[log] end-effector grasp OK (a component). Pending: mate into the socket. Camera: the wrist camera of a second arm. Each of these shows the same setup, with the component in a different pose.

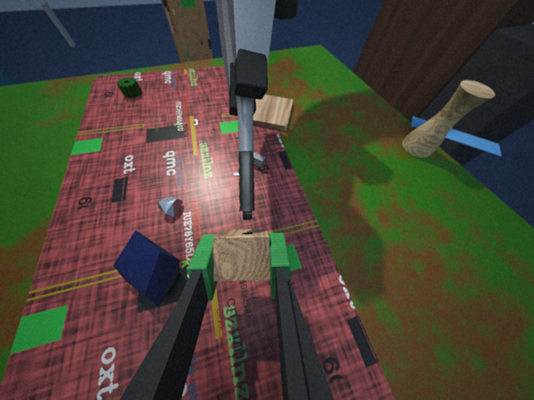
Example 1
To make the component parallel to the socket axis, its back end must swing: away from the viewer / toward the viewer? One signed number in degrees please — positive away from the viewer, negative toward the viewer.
0

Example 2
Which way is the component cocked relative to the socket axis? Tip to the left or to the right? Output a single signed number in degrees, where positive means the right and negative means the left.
0

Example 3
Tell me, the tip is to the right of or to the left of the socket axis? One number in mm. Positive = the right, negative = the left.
0

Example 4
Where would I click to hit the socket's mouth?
[247, 233]

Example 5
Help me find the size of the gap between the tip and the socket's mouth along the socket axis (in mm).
8 mm

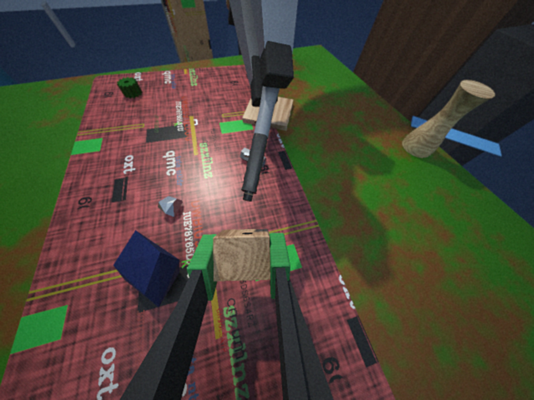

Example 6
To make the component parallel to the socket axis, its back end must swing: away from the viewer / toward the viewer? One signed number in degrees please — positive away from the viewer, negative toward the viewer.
-5

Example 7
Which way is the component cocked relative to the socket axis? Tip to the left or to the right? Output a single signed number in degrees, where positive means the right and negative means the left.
-13

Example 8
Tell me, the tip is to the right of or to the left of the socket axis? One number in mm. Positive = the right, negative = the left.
0

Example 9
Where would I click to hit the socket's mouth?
[247, 233]

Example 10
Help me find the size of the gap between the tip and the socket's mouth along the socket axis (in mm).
18 mm

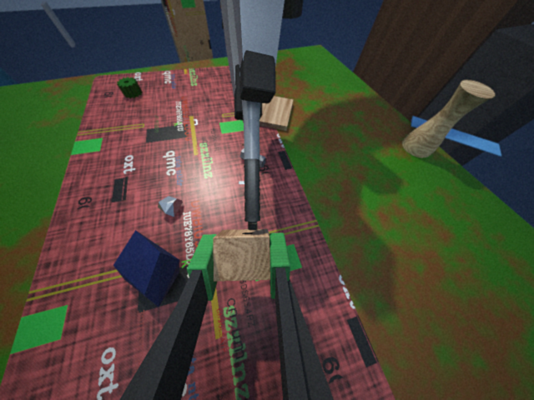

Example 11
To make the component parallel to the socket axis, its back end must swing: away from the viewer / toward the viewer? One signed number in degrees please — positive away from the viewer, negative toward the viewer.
2

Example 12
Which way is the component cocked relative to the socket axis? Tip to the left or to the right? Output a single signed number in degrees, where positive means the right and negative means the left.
0

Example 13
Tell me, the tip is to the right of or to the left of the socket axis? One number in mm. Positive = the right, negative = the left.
3

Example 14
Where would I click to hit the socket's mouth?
[247, 233]

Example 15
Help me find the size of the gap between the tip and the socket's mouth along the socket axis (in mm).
3 mm

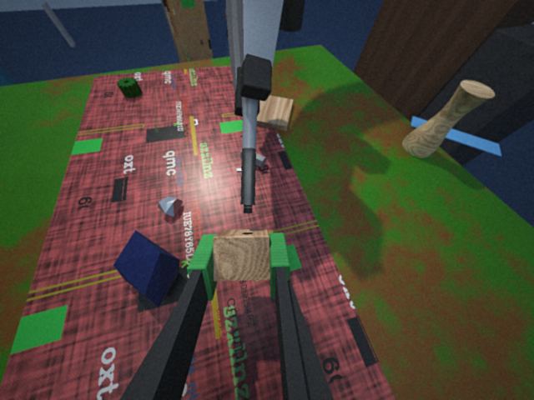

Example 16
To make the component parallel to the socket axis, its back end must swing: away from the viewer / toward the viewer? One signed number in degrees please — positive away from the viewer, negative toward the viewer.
-2

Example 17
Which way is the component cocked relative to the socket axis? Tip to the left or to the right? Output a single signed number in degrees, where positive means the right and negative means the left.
-2

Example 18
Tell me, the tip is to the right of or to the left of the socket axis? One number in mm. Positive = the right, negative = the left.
0

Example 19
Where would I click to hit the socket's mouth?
[247, 233]

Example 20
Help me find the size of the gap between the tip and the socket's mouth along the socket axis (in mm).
11 mm

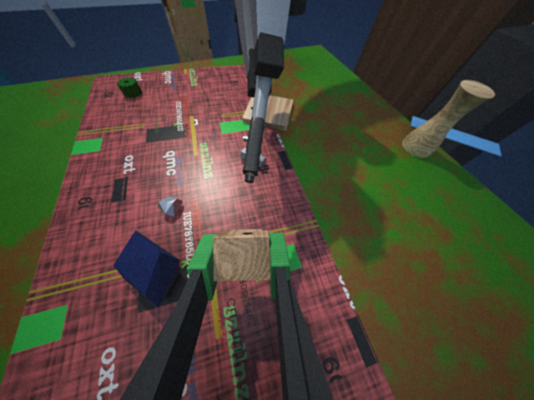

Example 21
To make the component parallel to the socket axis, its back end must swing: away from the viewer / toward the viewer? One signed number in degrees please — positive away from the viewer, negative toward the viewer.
-10

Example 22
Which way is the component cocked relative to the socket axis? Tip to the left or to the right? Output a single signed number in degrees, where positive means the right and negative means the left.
-9

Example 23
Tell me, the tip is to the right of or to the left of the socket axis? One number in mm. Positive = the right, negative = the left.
1

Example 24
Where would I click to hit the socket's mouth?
[247, 233]

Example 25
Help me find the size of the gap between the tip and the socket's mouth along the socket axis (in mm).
29 mm

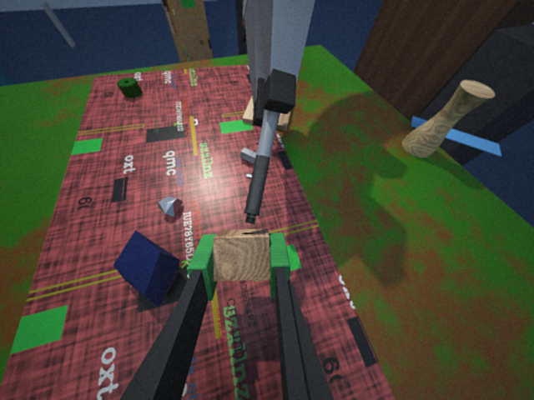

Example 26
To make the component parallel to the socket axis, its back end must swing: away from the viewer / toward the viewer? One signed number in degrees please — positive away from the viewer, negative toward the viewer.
-9

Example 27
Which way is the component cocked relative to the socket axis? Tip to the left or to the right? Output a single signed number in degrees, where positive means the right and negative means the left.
-13

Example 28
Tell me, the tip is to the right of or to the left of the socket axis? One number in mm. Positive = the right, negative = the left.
1

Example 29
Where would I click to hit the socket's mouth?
[247, 233]

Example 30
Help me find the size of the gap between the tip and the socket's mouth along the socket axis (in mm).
6 mm
